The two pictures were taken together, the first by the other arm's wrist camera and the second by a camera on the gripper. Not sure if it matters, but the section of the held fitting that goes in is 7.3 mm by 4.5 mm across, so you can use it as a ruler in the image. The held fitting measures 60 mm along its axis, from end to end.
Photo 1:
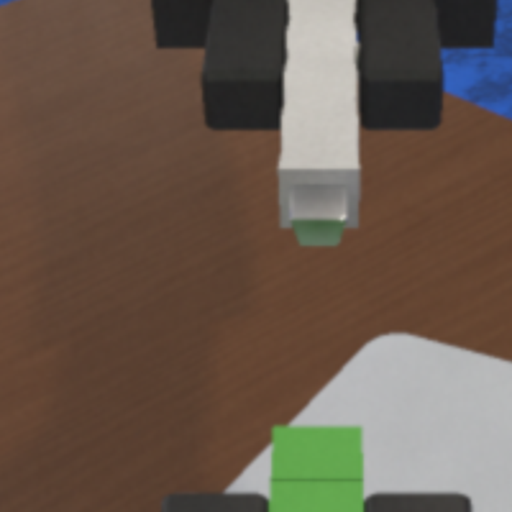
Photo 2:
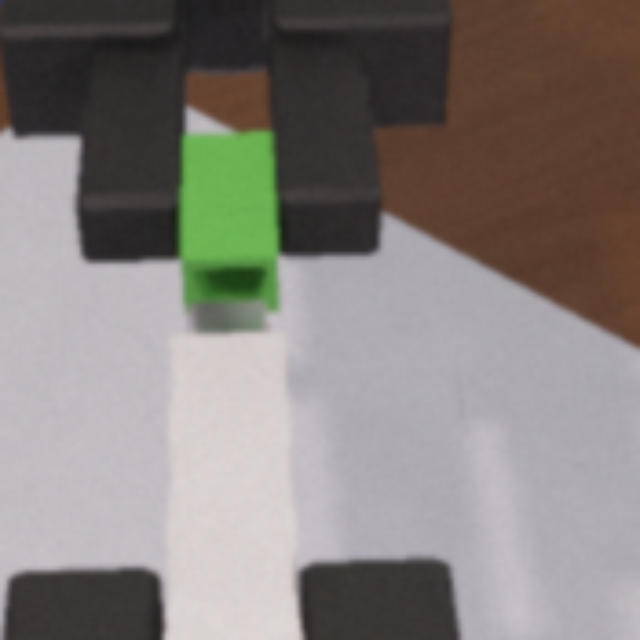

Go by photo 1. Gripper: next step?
Shift the held fitting 15.1 mm away from the camera. Then slide it straight in.
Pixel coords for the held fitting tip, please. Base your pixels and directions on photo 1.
(318,232)
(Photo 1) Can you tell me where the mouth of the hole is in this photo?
(318,449)
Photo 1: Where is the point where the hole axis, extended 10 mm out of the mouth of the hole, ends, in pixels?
(319,392)
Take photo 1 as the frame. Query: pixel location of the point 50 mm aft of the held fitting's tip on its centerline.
(322,39)
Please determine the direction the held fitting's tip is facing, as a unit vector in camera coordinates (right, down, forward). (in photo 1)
[0.00, 0.73, -0.68]
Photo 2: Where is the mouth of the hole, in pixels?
(230,286)
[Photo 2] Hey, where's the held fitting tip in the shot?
(228,318)
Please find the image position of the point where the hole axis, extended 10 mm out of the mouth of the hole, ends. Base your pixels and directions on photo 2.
(231,346)
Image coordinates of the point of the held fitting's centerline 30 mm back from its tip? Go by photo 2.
(232,558)
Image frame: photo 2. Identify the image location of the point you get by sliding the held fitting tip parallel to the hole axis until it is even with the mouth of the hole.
(226,173)
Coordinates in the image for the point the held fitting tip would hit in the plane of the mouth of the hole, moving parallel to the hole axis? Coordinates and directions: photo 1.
(316,356)
